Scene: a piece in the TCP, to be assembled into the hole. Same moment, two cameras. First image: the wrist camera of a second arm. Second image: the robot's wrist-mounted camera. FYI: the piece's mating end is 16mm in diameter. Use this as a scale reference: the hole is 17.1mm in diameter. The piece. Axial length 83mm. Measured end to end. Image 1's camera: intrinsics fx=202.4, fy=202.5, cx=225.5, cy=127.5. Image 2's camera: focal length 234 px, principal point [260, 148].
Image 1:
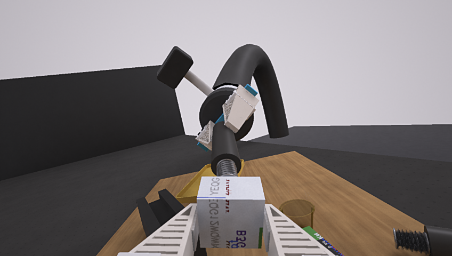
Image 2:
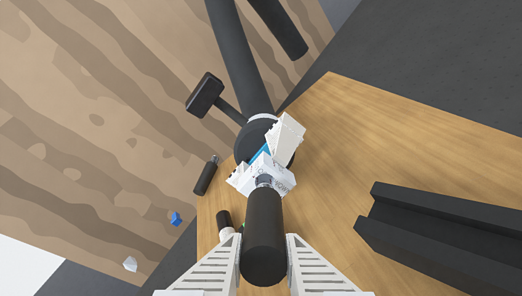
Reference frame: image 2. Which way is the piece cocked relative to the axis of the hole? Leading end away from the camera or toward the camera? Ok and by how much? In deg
Away, 7 deg

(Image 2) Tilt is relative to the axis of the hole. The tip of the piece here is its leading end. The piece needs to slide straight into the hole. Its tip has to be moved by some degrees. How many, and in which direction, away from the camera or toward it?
7 degrees, toward the camera.
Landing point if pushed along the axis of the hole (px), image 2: [264, 184]

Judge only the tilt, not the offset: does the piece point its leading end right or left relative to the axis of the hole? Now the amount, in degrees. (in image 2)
Right, 1 deg
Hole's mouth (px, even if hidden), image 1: [225, 192]
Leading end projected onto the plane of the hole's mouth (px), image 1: [227, 193]
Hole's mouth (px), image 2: [264, 182]
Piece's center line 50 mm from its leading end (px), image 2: [264, 225]
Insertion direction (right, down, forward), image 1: [-0.02, 0.36, -0.93]
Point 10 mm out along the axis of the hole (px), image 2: [265, 188]
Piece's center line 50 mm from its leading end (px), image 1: [224, 146]
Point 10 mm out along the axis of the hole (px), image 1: [225, 183]
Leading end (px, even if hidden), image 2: [264, 191]
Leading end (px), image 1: [227, 182]
